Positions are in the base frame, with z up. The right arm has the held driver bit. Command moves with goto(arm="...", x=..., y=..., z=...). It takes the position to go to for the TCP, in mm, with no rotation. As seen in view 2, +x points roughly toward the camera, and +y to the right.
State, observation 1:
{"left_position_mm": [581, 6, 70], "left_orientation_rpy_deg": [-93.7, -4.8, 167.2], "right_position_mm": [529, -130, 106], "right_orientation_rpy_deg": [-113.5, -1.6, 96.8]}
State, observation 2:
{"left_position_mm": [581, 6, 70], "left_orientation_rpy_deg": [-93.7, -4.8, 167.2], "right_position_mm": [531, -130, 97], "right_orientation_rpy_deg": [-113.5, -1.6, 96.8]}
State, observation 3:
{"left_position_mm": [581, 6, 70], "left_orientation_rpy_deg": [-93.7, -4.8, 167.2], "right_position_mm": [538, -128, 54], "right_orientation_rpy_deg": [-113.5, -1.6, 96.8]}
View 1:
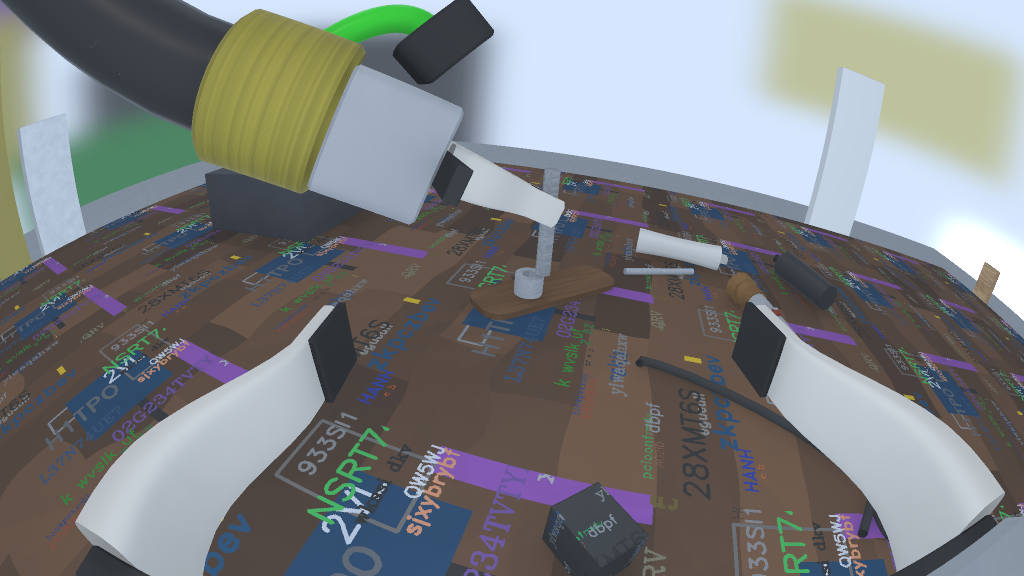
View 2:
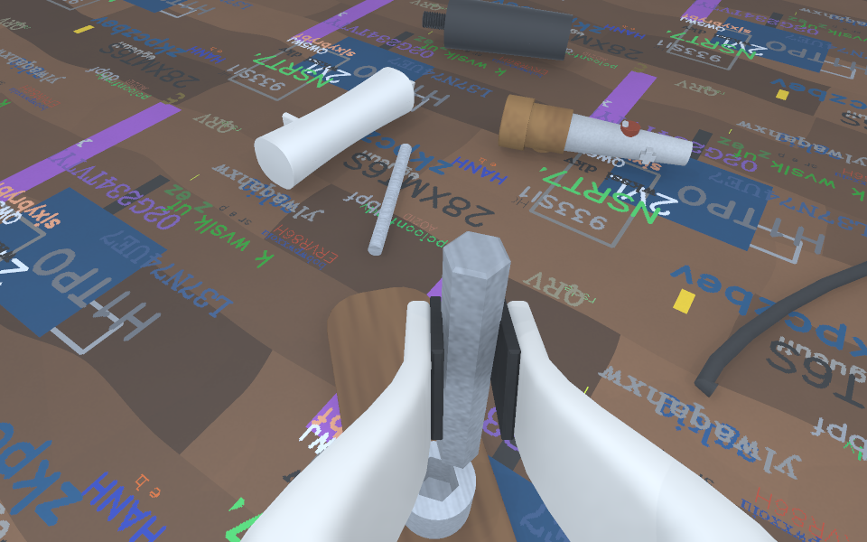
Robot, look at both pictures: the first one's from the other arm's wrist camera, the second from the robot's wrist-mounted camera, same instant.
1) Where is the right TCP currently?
[538, -128, 54]

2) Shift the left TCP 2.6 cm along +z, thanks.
goto(arm="left", x=581, y=6, z=96)

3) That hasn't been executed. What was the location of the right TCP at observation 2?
[531, -130, 97]
